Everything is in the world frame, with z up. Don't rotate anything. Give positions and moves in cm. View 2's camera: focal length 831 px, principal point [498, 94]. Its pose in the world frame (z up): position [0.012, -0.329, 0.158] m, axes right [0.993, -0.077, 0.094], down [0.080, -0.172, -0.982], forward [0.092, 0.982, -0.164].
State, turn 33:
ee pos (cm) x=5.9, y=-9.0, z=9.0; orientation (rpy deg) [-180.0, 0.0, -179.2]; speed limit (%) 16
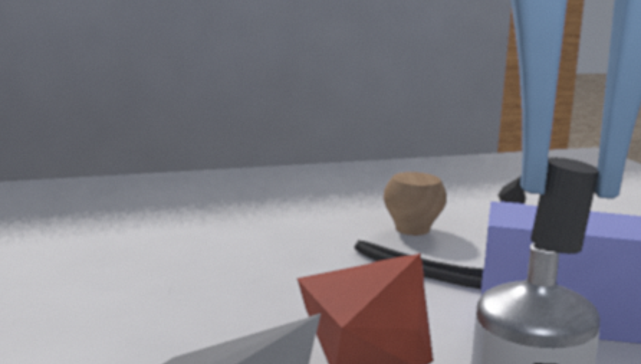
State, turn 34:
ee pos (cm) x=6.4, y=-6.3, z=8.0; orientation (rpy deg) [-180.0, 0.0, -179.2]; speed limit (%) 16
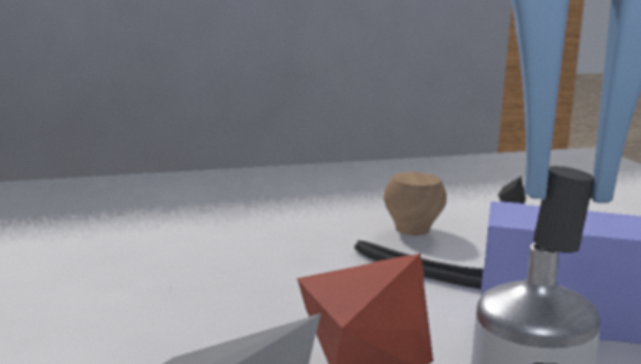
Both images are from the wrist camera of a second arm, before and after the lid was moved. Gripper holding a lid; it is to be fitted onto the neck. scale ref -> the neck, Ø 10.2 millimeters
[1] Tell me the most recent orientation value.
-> [-180.0, 0.0, -179.2]
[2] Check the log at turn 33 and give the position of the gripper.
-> x=5.9, y=-9.0, z=9.0
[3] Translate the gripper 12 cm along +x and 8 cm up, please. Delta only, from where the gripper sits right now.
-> x=12.0, y=0.0, z=8.0
